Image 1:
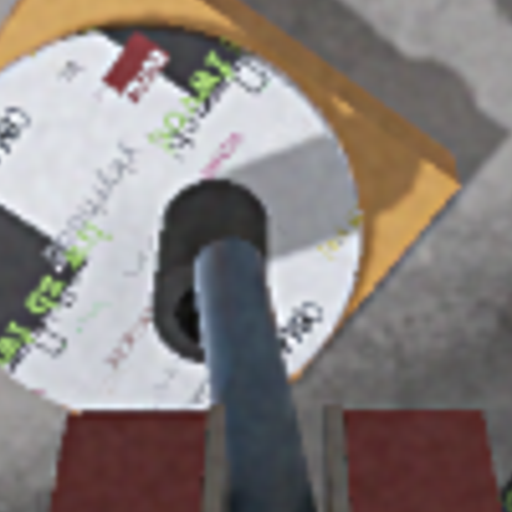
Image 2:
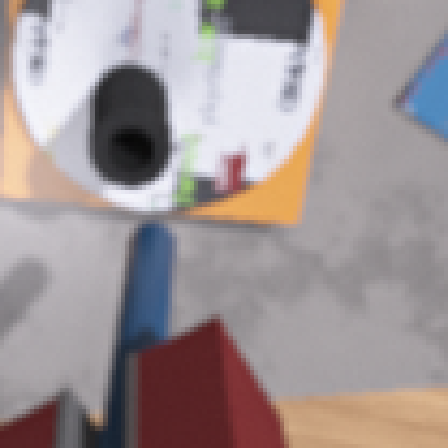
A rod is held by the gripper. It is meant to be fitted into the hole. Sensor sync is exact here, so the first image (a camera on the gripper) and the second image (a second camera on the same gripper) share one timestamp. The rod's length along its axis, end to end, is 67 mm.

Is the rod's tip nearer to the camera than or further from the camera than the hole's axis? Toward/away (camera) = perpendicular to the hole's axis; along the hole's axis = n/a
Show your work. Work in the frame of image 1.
Image 1: leading end at [229, 268], hole at [210, 314]
Image 2: leading end at [152, 241], hole at [131, 150]
Let g be the gap along the axis, d the offset away from image 1's camera, and s the offset to the right in image 1
s ≈ 2.1 mm
In image 1 it looks -5.7 mm out along the axis: 0.46 g + 0.89 d - 0.01 s = -5.7
In image 2 it looks 16.0 mm out along the axis: 0.37 g - 0.84 d + 0.4 s = 16.0
Solving: g = 12.2 mm, d = -12.7 mm
Answer: nearer
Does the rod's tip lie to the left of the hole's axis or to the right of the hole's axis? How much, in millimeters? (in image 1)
2.1 mm right
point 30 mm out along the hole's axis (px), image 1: [202, 434]
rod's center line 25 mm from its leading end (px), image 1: [246, 368]
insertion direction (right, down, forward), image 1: [-0.02, -0.53, 0.85]
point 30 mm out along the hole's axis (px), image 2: [132, 221]
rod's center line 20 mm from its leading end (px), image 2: [145, 300]
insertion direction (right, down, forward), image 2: [-0.02, -0.55, 0.83]
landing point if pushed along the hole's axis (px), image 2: [151, 212]
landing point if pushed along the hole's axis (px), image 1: [231, 225]
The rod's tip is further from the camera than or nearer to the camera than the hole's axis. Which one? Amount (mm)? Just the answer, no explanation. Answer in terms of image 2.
12.4 mm further
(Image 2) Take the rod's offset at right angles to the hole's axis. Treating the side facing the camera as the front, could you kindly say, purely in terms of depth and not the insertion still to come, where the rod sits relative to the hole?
Behind it
